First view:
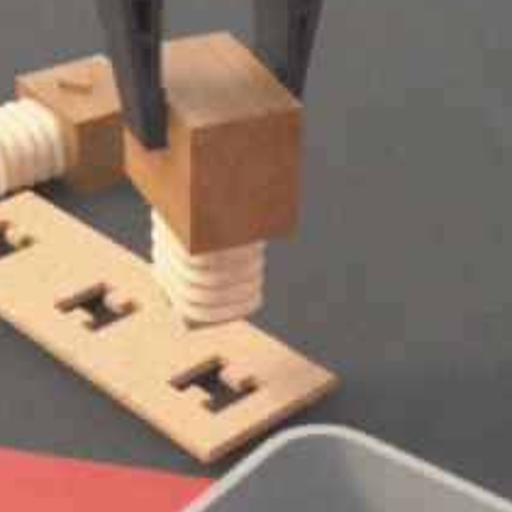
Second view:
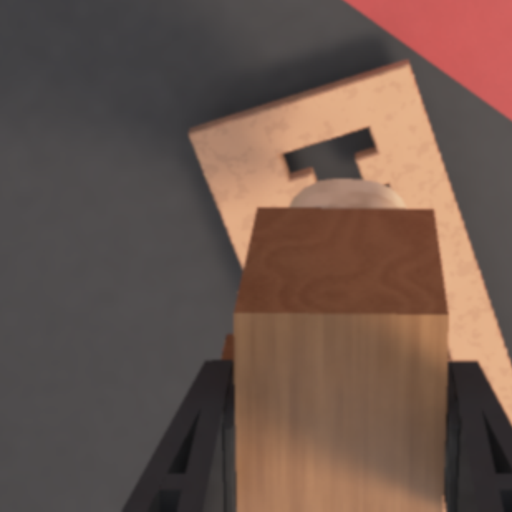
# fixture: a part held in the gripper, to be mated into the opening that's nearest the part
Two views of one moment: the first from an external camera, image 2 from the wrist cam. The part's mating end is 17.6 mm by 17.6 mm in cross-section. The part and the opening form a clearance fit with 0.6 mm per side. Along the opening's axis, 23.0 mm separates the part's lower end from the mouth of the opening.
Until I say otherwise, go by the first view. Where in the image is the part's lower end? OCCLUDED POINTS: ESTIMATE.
(206, 307)
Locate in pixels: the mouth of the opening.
(217, 382)
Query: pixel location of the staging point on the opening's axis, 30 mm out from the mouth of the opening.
(215, 286)
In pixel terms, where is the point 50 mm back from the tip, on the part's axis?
(209, 134)
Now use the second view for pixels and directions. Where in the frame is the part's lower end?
(347, 246)
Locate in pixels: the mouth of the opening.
(339, 182)
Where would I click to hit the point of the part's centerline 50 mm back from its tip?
(342, 397)
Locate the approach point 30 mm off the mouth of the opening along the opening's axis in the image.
(337, 252)
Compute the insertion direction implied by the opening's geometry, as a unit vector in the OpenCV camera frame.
[-0.02, -0.28, 0.96]
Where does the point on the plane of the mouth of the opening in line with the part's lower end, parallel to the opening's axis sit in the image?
(347, 192)
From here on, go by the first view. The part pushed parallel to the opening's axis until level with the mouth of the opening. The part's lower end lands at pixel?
(207, 379)
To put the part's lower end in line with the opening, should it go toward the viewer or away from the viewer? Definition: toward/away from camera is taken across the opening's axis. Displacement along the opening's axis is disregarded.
Toward
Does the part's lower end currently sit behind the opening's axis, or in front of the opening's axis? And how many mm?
Behind, 1.5 mm
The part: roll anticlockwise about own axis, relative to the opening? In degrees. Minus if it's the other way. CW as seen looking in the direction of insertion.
-19
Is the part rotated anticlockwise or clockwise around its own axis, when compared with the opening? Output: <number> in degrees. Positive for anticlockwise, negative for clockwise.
-19
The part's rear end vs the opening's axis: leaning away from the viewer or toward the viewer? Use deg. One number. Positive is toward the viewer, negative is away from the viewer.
2
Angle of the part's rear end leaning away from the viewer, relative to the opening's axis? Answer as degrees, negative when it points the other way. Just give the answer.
-2
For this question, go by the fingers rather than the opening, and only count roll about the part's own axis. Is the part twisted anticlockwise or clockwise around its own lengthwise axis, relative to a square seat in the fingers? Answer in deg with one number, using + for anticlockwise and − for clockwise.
0
